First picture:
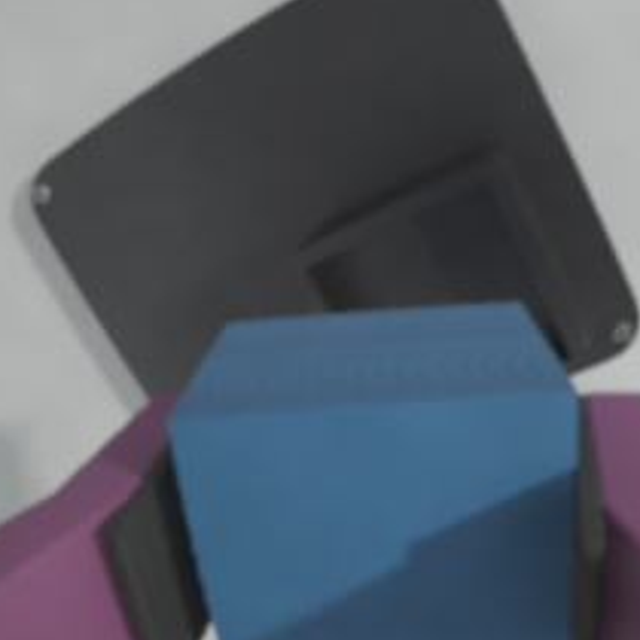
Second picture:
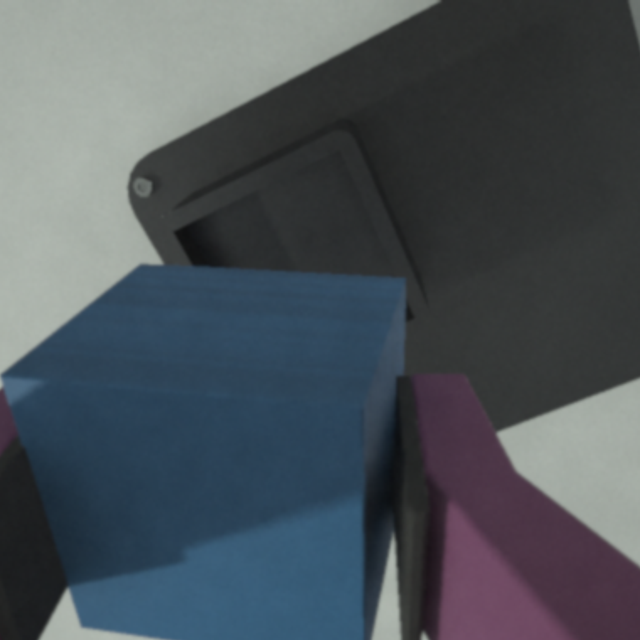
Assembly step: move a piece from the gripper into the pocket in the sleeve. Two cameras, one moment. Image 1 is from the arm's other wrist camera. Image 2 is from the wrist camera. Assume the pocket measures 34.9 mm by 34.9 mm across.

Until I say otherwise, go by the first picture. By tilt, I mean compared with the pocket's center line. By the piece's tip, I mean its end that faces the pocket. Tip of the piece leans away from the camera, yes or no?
Yes

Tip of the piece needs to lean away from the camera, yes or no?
No

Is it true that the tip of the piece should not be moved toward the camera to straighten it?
No

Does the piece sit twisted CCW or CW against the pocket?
It sits twisted 25° CW.

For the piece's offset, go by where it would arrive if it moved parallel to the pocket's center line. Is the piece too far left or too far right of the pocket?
left

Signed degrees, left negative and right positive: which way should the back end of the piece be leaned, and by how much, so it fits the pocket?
-8°
